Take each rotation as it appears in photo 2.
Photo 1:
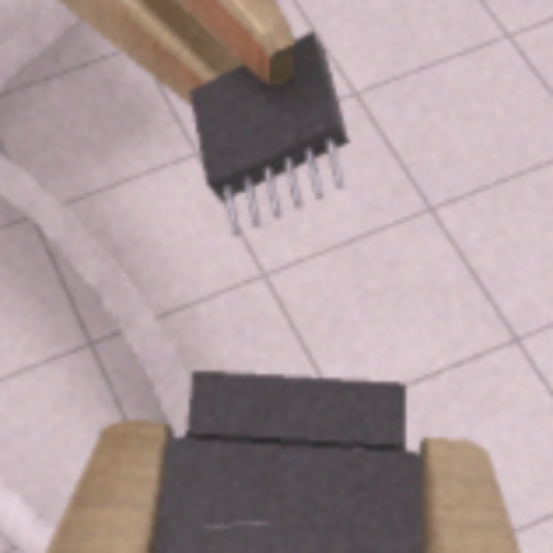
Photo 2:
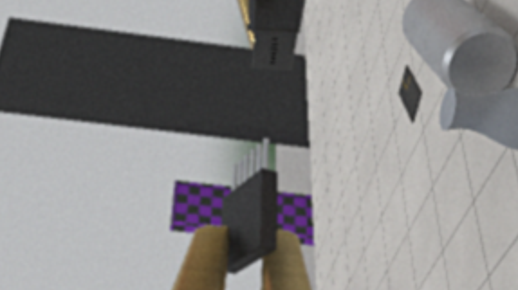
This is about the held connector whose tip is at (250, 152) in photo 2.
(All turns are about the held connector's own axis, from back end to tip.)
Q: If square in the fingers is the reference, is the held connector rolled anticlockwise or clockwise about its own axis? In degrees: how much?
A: 26.8° clockwise
